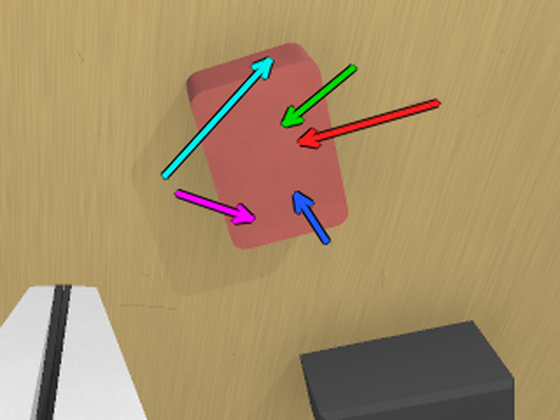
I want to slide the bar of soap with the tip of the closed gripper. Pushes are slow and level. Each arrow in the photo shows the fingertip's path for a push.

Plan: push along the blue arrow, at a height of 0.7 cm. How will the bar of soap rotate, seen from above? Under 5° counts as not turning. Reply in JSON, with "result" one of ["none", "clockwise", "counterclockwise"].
{"result": "none"}
